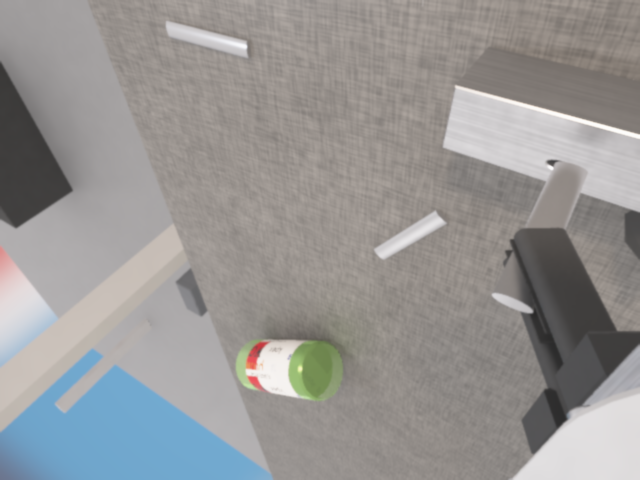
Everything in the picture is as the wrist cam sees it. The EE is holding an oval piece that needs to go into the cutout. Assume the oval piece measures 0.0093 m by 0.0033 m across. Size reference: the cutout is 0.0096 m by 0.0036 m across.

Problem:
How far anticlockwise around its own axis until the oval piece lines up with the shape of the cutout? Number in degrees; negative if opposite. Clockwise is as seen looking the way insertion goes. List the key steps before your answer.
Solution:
Across its tip, its midline runs from (555, 163) to (587, 173)
Matched to the cutout, that would run from (555, 163) to (587, 173)
So it's rolled about 0°
Answer: 0
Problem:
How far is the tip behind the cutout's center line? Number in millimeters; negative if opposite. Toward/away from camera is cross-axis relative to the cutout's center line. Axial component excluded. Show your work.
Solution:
Tip at (571, 168), cutout at (561, 166)
Gap along the axis ≈ 10.8 mm
Pushed straight in, it lands at (579, 149)
Its miss has a component of 21.6 px toward the viewer
Scale that way ≈ 2.81 px/mm
Offset = 21.6 / 2.81 = 7.7 mm
Answer: -7.7
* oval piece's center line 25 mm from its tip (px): (549, 218)
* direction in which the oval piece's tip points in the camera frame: [0.54, -0.62, 0.57]
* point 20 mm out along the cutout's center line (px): (545, 202)
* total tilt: 0°
